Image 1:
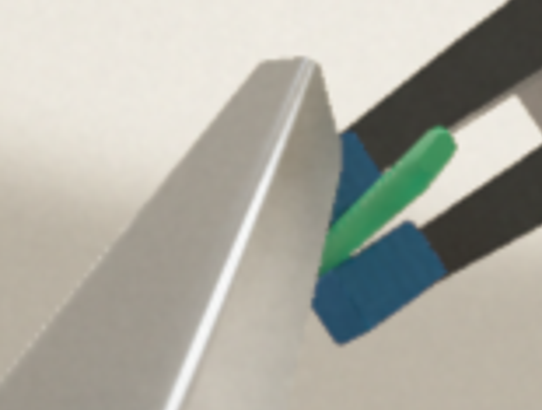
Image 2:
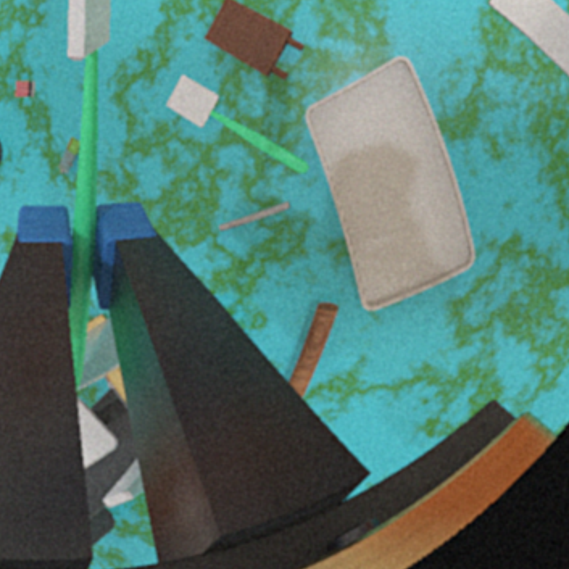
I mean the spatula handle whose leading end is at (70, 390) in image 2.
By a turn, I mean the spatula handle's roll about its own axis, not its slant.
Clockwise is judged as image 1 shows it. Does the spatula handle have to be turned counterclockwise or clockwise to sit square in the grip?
clockwise
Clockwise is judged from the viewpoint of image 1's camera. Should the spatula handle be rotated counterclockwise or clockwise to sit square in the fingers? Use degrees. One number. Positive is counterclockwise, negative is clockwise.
-17
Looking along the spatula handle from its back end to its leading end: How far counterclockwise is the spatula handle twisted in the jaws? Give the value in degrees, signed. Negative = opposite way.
-17
